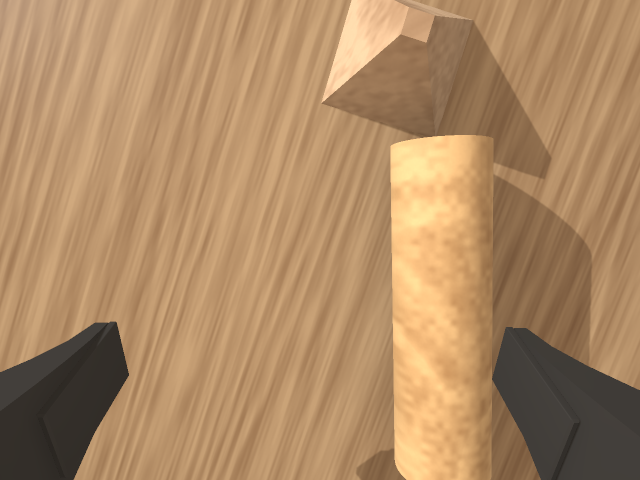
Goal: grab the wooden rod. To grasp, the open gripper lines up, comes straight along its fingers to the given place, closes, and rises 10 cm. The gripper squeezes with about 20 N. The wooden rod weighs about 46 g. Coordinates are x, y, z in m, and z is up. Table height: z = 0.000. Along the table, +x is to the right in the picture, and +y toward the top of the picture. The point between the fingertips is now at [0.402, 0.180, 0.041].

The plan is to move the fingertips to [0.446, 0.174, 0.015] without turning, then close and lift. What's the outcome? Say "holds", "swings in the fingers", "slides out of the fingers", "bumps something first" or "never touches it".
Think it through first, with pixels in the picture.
Open fingertips: [298, 337] and [591, 341]
Their height above the table: 0.015 m
Way in: clear.
The fingers overlap it by 0.020 m from their tips.
Width at the pads: 0.030 m
Once gripped, the pads press on it about 5° from head-on.
Weight: about 46 g
Center of mass: [440, 308]
The pads can hold that.
Answer: holds
